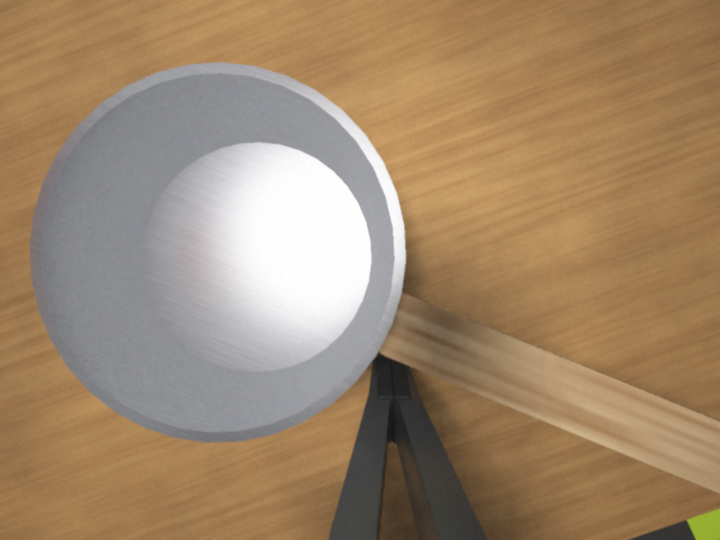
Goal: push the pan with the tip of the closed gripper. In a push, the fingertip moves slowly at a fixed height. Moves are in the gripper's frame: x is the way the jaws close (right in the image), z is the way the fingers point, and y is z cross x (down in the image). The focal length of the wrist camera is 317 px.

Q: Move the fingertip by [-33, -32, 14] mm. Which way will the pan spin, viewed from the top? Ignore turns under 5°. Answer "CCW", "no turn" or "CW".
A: no turn
